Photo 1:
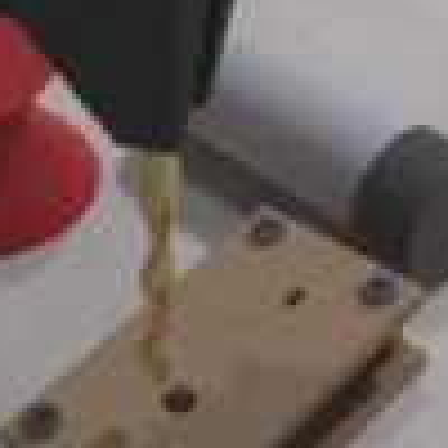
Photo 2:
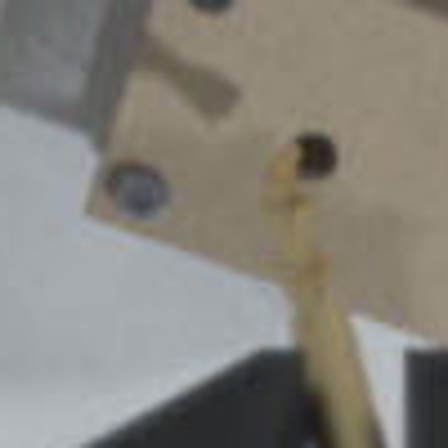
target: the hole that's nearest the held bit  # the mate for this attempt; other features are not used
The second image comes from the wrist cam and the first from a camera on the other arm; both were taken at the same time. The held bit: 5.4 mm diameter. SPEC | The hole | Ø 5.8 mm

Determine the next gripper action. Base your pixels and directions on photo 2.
Tilt the held bit's rear end 11° left and 2° towards the camera, pivoting on its leading end. Move the held bit 3.1 mm right and 1.3 mm away from the camera. Then push it straight in.
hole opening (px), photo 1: [179, 400]
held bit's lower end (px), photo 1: [154, 375]
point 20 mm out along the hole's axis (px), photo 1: [164, 312]
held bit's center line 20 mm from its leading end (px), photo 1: [157, 271]
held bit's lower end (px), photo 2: [281, 164]
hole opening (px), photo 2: [312, 157]
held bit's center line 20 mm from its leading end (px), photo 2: [301, 250]
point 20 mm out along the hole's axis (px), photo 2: [300, 222]
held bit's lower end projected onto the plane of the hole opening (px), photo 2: [287, 139]
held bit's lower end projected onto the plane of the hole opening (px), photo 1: [161, 410]

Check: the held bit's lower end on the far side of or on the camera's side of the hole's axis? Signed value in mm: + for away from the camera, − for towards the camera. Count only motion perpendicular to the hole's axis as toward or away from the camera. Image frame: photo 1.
-1.4
